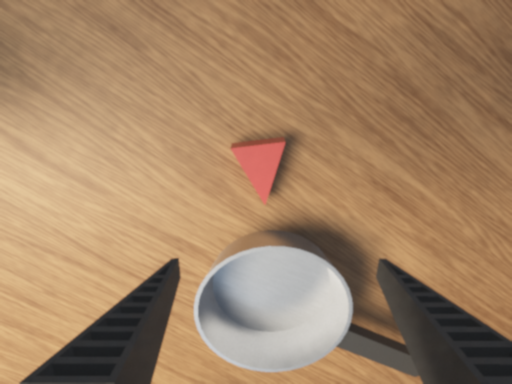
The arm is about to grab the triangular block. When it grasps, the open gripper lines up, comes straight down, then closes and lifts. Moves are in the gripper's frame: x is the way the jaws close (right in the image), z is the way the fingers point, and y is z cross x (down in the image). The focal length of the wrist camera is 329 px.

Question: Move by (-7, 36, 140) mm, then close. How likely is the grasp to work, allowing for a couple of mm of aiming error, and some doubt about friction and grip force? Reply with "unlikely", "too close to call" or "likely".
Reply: too close to call

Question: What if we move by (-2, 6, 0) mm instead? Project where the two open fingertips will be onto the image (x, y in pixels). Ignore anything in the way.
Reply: (175, 278) and (370, 278)

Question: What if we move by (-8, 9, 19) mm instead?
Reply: (173, 260) and (346, 260)

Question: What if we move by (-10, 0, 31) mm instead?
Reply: (173, 233) and (339, 234)

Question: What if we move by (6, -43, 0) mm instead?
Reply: (185, 176) and (407, 176)
